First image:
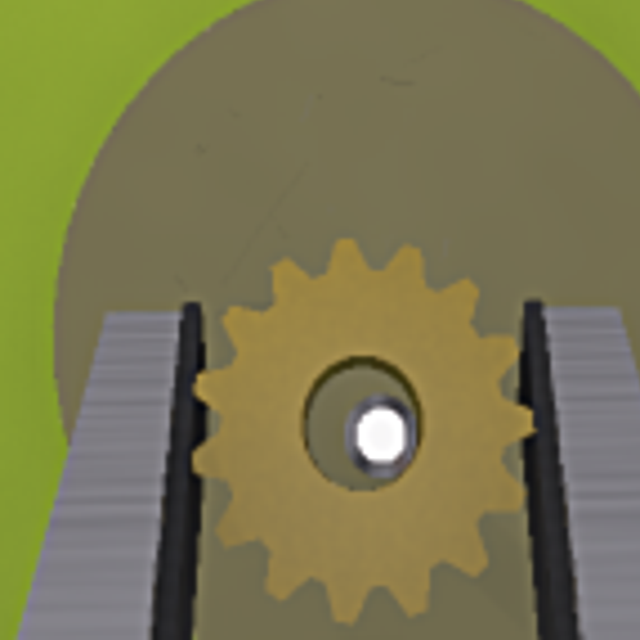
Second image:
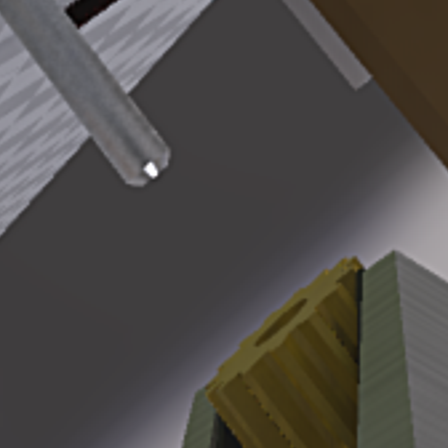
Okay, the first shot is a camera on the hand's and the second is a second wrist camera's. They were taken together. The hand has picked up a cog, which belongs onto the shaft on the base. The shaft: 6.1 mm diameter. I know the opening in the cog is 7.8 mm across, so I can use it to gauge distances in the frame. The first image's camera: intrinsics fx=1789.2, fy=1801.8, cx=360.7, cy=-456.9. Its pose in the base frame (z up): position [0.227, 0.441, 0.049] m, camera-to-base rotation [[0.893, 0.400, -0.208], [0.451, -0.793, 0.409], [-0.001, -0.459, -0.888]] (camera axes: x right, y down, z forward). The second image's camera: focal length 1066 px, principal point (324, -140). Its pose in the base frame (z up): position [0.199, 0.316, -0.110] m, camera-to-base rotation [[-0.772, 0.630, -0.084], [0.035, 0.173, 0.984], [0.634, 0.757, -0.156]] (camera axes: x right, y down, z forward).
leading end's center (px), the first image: (362, 428)
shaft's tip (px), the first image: (381, 435)
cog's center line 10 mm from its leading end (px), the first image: (362, 424)
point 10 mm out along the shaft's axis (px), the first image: (382, 432)
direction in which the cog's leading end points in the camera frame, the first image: [0.00, 0.46, 0.89]
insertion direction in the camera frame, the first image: [0.00, 0.46, 0.89]
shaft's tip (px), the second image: (155, 175)
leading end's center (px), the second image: (281, 322)
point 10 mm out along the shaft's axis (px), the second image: (208, 244)
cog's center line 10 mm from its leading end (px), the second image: (337, 395)
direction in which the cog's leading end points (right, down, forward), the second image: [-0.63, -0.76, 0.15]
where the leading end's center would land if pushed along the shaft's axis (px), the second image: (163, 168)
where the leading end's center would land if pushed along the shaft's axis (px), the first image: (362, 434)
